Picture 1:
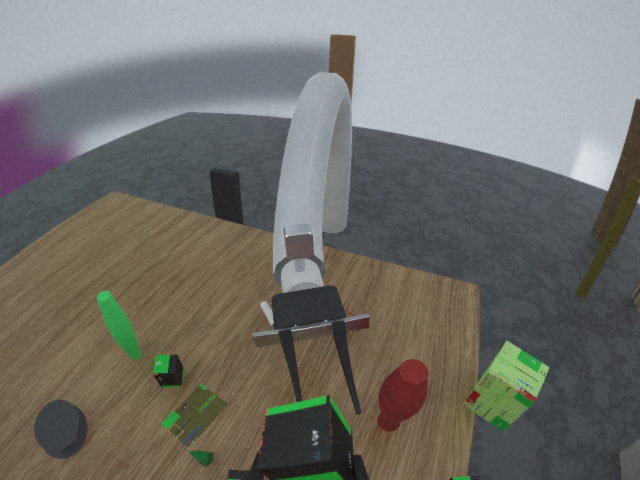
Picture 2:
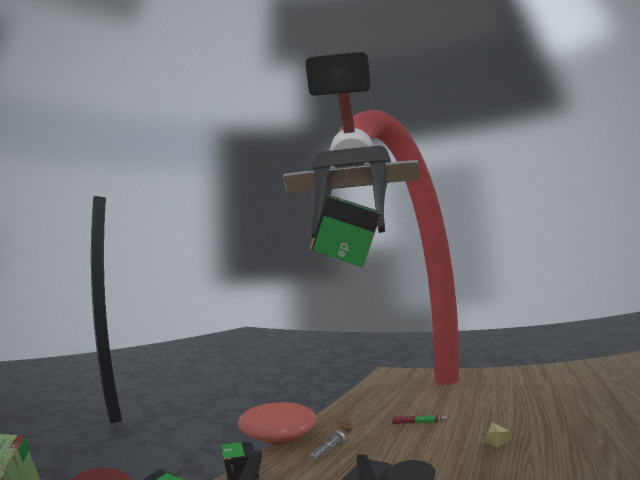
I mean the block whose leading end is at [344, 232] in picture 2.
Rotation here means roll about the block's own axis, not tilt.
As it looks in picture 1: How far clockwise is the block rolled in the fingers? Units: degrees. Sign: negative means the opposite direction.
-23.7

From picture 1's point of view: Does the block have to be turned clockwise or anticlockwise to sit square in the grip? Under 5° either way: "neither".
Clockwise

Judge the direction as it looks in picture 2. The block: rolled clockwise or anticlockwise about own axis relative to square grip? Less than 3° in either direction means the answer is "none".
Clockwise
